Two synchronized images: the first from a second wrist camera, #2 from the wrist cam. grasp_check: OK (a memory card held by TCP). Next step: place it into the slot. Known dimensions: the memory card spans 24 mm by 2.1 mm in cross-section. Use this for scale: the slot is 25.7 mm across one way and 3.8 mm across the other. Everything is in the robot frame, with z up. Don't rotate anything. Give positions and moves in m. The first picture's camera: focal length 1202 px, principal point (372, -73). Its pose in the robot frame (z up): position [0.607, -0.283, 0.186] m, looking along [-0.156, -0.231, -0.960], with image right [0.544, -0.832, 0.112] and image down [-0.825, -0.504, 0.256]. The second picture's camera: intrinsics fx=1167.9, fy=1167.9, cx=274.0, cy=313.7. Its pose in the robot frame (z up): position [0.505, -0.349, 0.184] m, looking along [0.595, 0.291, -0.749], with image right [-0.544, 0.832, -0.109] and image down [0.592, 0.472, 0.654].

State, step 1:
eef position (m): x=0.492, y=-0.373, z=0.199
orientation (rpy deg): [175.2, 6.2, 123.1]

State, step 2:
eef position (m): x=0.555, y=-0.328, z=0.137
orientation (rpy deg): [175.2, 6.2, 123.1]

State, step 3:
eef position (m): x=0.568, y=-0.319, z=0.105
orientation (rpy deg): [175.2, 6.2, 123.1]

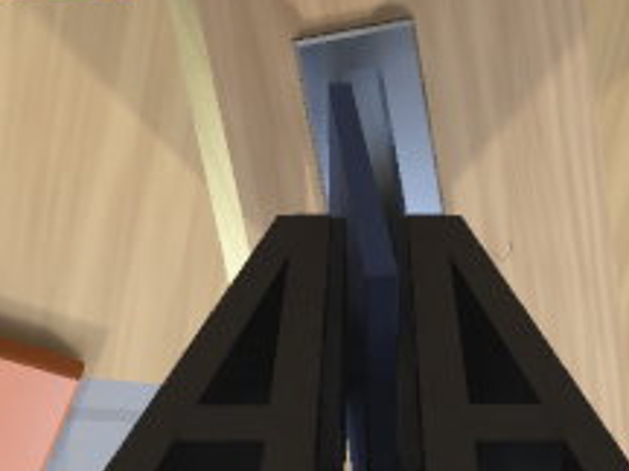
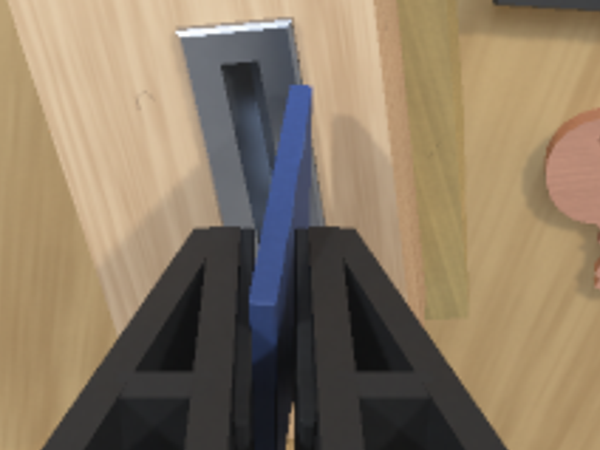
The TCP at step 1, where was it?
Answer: x=0.492, y=-0.373, z=0.199
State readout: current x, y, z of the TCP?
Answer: x=0.568, y=-0.319, z=0.105
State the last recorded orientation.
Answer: [175.2, 6.2, 123.1]
